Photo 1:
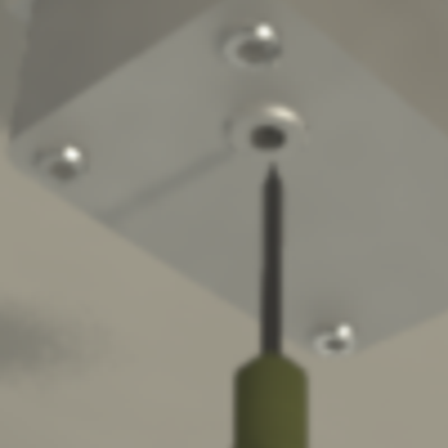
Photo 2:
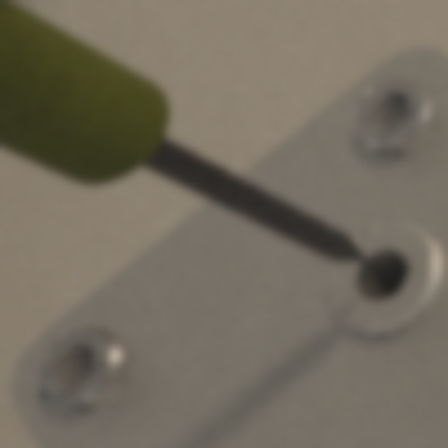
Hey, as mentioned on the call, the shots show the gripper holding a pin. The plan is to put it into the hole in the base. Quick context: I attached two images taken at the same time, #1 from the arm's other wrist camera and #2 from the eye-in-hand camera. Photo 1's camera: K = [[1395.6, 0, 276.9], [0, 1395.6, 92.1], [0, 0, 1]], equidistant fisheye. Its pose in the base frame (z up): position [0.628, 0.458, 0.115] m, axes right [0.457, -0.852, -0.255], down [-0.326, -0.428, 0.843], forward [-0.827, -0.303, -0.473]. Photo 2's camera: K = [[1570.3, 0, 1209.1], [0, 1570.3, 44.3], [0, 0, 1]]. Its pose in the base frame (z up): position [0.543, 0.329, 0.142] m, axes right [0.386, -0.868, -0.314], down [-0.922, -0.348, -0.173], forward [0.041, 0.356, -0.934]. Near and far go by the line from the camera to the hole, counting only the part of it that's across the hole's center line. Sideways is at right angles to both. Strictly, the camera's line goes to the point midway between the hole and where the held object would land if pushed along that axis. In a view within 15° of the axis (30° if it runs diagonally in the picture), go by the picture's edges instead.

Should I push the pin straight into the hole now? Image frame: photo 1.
Yes. It's lined up and straight, so guide it straight in.
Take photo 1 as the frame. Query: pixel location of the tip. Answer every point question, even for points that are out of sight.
(273, 162)
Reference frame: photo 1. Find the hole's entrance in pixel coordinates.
(267, 138)
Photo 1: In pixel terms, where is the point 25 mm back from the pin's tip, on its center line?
(270, 379)
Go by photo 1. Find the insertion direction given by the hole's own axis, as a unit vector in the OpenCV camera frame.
[0.01, -0.74, 0.68]
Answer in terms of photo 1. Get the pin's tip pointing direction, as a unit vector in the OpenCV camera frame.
[0.01, -0.74, 0.68]
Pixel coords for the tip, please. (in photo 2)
(364, 260)
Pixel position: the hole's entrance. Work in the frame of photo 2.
(382, 275)
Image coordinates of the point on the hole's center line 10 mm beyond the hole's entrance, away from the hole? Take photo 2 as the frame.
(297, 232)
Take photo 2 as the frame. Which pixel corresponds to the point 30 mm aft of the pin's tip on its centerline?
(41, 93)
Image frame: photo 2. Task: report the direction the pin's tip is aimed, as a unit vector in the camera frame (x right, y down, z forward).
[0.08, 0.42, 0.90]
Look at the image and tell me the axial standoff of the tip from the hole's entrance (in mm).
3.3 mm
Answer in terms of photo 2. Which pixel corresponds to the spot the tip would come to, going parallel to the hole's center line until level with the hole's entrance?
(390, 274)
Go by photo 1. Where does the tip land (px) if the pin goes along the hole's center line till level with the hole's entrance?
(273, 137)
